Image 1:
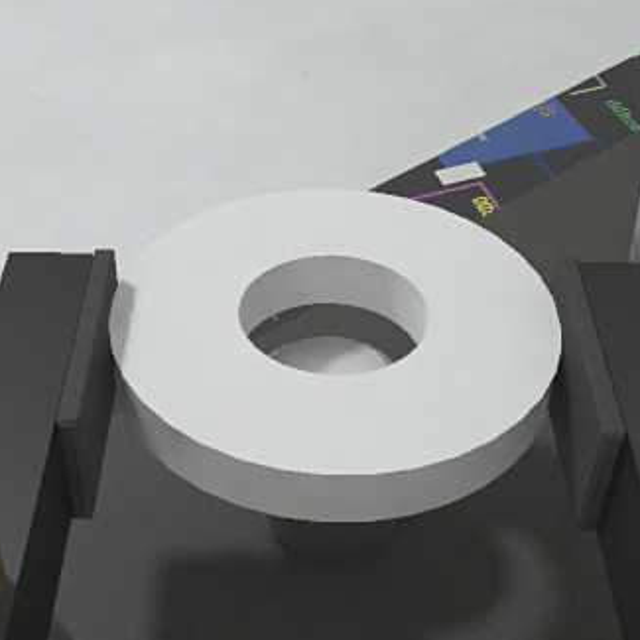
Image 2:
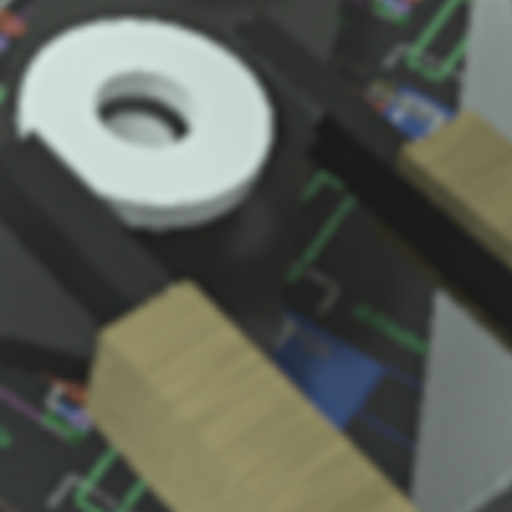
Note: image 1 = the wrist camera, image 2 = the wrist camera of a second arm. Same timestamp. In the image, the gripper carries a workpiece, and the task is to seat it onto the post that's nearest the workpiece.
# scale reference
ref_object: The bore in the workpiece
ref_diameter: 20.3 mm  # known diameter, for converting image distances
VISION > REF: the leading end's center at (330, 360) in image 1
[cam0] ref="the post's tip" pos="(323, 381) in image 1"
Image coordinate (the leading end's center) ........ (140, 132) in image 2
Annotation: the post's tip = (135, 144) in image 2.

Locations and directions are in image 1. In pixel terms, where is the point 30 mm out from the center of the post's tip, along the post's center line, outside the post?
(310, 154)
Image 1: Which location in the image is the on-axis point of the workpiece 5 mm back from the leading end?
(332, 325)
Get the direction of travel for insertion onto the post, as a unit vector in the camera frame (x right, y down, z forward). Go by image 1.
[0.09, 0.70, 0.71]
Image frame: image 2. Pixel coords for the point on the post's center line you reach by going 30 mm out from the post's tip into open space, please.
(154, 44)
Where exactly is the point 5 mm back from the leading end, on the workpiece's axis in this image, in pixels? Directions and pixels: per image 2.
(144, 114)
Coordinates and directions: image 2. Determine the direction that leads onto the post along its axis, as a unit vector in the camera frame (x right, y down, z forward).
[-0.03, 0.65, 0.76]
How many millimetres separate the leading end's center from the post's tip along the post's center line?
3 mm
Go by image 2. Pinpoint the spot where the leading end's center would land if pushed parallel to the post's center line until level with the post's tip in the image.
(138, 142)
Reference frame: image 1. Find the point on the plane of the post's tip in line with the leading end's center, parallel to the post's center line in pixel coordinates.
(331, 381)
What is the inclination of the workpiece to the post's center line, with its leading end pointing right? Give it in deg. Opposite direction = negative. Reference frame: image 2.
-1
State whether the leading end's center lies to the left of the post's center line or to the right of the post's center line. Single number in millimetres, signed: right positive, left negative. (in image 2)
1
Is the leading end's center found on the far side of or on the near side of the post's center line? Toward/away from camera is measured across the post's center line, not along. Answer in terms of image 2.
far side
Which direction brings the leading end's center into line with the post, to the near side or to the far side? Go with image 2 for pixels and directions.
near side
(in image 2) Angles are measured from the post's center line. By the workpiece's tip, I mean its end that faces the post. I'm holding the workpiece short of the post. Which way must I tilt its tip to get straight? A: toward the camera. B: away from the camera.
B
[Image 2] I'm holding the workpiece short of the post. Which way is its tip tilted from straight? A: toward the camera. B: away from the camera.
A
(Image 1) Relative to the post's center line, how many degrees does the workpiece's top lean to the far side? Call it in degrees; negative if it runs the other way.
2
